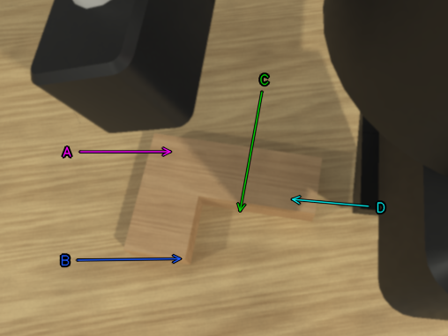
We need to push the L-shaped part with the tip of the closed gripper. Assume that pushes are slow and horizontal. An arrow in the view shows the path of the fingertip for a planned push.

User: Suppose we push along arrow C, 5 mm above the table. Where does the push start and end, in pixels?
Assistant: From (261, 91) to (240, 210)

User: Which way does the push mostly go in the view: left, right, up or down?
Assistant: down

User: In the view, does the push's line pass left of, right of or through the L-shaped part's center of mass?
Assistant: Right of it

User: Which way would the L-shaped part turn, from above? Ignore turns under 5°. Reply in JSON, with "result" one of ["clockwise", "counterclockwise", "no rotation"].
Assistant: {"result": "clockwise"}
